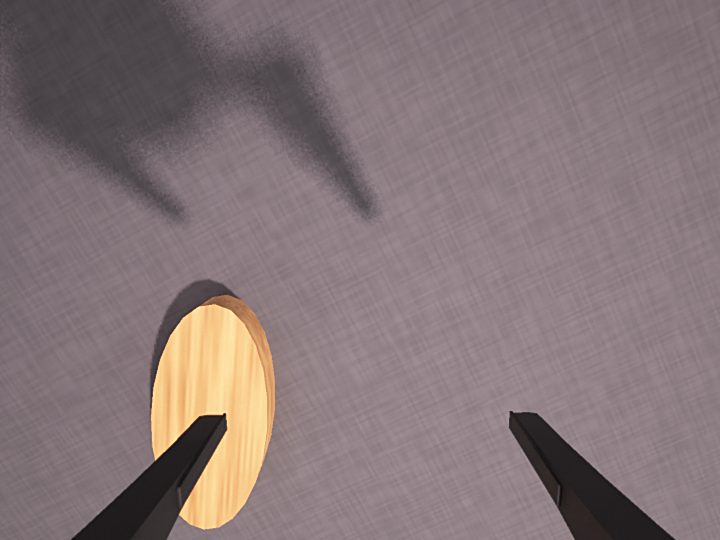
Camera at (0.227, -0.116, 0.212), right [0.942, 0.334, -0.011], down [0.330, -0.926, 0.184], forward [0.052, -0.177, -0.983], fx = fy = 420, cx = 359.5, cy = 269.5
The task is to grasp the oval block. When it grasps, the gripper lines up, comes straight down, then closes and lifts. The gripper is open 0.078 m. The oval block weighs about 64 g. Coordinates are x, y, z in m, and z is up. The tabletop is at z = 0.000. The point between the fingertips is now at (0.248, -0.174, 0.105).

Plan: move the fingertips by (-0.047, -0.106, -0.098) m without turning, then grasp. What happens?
It's held firmly, and lifts cleanly.

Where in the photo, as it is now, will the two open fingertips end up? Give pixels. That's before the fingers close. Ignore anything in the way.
(147, 465) and (290, 464)
